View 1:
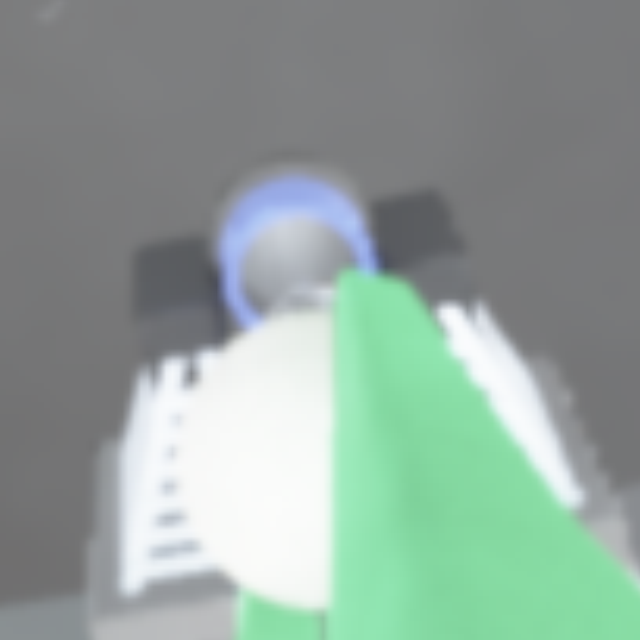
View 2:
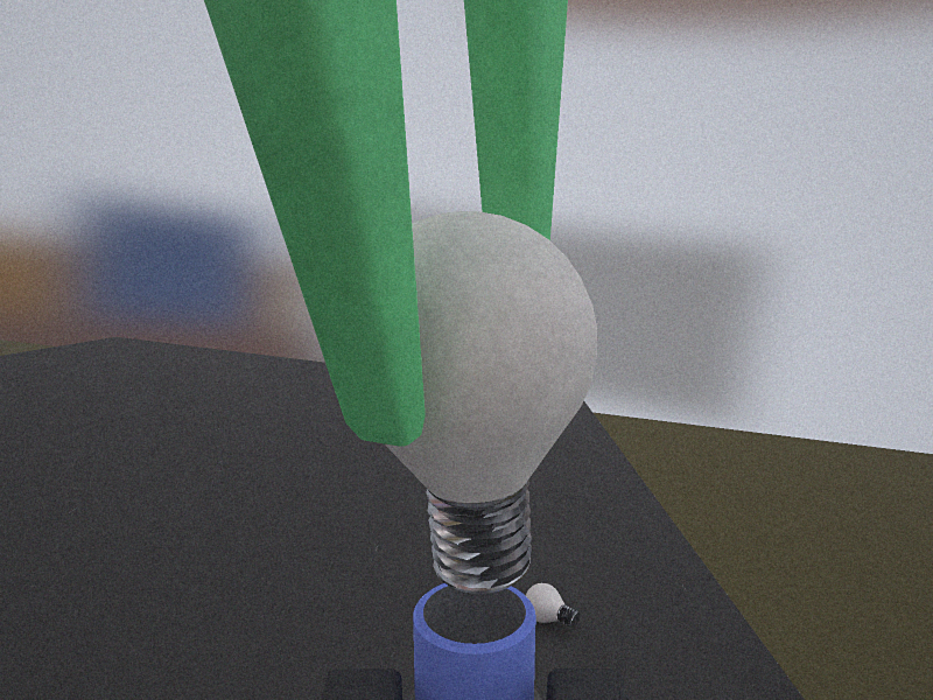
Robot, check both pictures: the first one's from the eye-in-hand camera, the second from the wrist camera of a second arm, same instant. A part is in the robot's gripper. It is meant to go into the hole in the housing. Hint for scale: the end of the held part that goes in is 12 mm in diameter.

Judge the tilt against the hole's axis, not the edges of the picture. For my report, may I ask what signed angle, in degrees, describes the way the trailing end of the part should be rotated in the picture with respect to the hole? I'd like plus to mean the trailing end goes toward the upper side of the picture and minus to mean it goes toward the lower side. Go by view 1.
+8.4°
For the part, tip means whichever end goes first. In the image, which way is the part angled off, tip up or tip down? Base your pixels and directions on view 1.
Tip up
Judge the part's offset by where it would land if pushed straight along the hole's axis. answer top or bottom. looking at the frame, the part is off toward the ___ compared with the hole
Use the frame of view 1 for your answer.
bottom
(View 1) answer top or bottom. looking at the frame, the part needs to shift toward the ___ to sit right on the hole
top
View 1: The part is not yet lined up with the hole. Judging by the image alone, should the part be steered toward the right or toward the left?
Toward the left
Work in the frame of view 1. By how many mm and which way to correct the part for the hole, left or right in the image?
2 mm left
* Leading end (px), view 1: (321, 333)
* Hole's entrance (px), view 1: (299, 275)
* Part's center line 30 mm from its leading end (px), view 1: (329, 472)
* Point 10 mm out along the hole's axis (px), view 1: (304, 299)
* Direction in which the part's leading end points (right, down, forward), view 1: [0.00, -0.21, 0.98]
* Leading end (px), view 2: (482, 562)
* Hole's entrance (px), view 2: (474, 609)
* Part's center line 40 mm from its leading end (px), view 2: (458, 222)
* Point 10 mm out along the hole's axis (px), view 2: (474, 538)
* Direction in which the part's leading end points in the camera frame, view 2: [0.06, 0.95, 0.31]
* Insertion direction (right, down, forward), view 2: [0.00, 0.98, 0.18]
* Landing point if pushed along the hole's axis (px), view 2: (482, 630)
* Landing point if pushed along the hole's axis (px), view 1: (315, 310)
